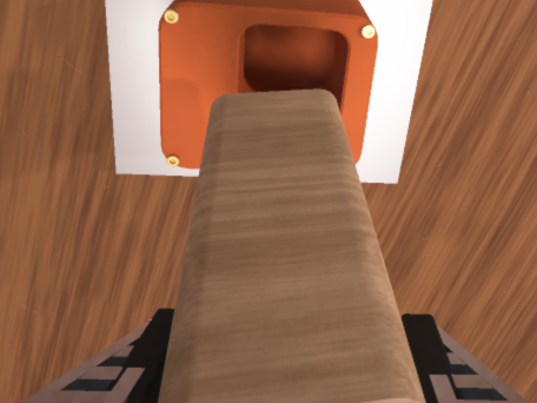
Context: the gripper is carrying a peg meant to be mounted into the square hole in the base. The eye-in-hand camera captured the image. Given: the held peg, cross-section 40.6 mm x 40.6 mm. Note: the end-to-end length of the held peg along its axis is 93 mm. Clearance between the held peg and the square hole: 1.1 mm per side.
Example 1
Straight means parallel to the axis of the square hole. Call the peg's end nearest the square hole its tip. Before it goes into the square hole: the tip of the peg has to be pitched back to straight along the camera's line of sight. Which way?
Away from the lens
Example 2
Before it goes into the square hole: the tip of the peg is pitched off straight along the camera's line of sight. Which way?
Toward the lens
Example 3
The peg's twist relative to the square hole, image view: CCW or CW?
CCW
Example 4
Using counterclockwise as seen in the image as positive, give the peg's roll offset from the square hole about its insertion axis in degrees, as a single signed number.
5.7
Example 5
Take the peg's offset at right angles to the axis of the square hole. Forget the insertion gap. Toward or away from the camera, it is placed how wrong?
Too far away from the camera
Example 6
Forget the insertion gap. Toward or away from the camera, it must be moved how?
Toward the camera
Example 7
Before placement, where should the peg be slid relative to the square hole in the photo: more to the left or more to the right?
It should be slid more to the right.
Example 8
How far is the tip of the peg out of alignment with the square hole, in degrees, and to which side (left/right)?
2.6 degrees, left
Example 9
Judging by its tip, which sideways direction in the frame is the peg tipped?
Left
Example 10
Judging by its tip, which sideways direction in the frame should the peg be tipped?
Right
